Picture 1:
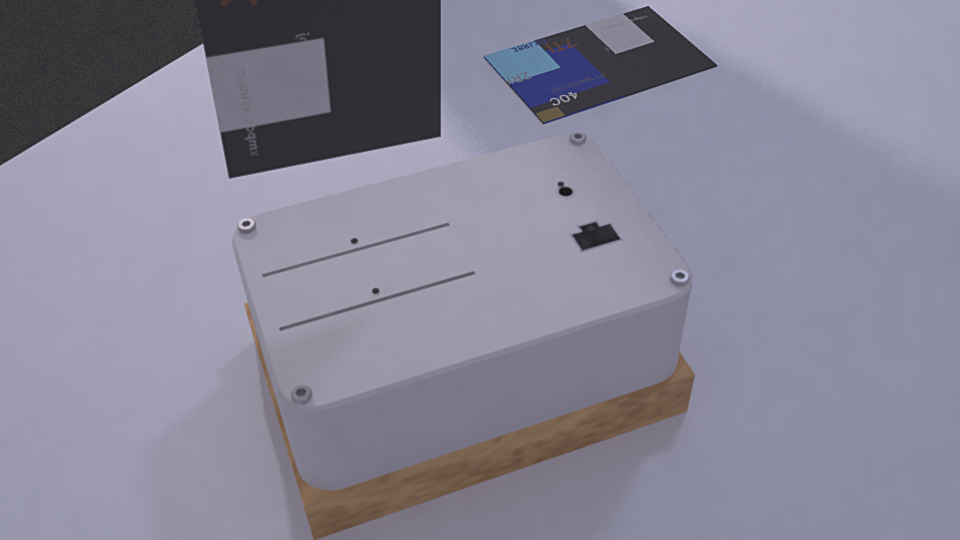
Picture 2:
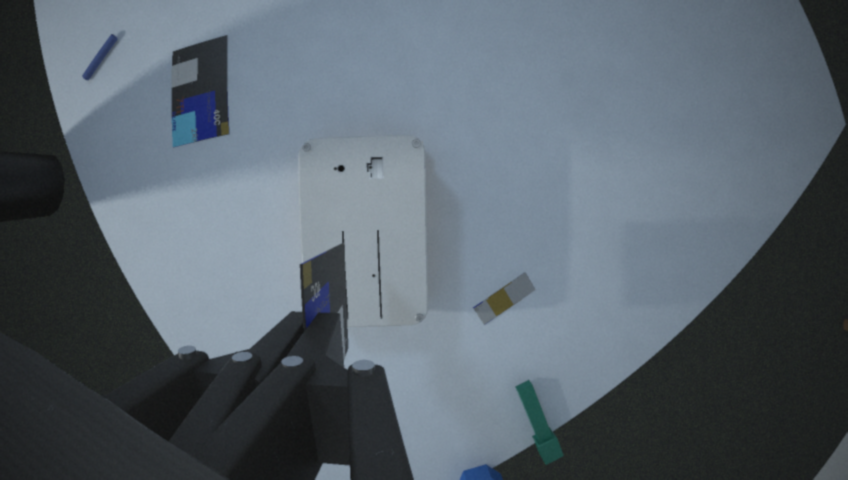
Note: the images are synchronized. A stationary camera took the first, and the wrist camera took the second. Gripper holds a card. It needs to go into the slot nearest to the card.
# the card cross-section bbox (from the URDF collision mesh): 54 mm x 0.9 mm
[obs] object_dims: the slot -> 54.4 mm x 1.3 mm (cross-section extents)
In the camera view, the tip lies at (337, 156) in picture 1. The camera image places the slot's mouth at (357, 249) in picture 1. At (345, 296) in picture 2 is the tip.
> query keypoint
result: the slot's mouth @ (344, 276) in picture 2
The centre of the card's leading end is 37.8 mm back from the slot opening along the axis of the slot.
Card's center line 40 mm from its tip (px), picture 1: (324, 13)
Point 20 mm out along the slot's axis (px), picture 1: (349, 195)
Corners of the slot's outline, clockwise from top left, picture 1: (265, 273), (445, 223), (446, 226), (266, 276)
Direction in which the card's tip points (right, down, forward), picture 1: [-0.03, 0.71, 0.70]
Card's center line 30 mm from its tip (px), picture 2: (336, 311)
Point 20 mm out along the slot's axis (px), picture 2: (340, 283)
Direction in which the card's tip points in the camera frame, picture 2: [-0.08, -0.06, 1.00]
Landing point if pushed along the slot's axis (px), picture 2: (353, 279)
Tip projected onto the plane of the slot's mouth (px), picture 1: (354, 262)
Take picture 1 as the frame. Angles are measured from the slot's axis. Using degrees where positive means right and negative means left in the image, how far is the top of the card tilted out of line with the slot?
3.0°
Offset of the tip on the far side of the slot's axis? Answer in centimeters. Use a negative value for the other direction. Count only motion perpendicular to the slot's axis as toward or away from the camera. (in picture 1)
-0.51
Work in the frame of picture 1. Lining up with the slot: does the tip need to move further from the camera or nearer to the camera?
Further
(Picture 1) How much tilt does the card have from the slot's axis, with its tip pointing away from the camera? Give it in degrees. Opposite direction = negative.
-0.8
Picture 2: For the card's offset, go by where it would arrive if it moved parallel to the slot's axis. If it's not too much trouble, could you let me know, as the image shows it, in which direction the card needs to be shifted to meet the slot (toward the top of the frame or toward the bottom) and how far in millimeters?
Toward the top of the frame, 2.3 mm
